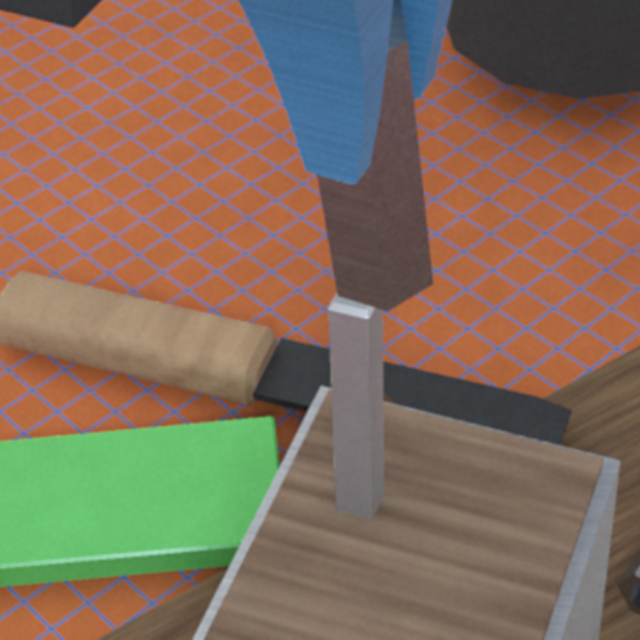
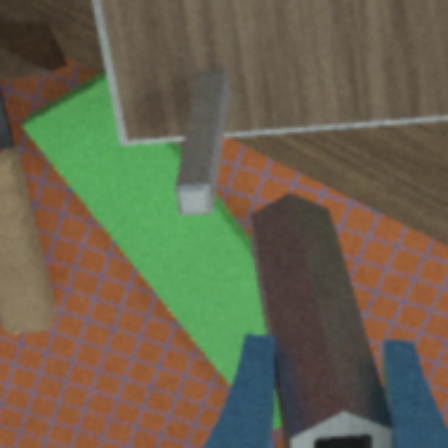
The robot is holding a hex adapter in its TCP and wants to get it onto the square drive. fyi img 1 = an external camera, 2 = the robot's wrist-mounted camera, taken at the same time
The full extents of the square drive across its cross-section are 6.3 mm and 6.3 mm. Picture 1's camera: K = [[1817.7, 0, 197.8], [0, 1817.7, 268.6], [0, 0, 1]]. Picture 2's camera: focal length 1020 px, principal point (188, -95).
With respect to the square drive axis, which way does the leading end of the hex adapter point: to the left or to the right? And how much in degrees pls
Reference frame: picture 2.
left, 9 deg

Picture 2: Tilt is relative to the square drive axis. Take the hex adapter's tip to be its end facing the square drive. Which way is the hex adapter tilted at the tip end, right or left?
Left

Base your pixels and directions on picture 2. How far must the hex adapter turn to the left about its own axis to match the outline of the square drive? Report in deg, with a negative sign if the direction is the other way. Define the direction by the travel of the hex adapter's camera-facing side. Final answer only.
6

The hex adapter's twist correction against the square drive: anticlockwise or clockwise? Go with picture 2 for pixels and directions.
The twist correction is anticlockwise.

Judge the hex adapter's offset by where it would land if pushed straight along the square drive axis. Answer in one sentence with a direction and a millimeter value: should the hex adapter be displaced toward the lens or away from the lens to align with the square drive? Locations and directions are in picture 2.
It should be displaced 15 mm away from the lens.

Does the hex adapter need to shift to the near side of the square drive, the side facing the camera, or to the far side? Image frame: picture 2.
far

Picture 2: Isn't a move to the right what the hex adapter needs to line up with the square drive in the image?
No

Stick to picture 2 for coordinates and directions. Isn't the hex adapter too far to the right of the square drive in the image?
Yes
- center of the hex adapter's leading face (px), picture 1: (383, 270)
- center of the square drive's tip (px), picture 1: (355, 295)
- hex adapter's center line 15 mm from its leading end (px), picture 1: (372, 191)
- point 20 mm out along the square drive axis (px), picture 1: (353, 189)
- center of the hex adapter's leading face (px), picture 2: (290, 229)
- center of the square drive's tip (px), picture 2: (193, 202)
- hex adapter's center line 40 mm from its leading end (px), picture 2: (340, 445)
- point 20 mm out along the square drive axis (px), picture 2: (180, 274)
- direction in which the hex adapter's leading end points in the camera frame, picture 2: [-0.05, -0.33, 0.94]
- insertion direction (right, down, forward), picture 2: [0.11, -0.32, 0.94]
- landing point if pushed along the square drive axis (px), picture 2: (291, 142)
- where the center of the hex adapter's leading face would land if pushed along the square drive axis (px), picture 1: (384, 406)

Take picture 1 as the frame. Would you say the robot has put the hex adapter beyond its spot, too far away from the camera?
No

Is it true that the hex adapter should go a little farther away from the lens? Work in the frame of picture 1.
Yes
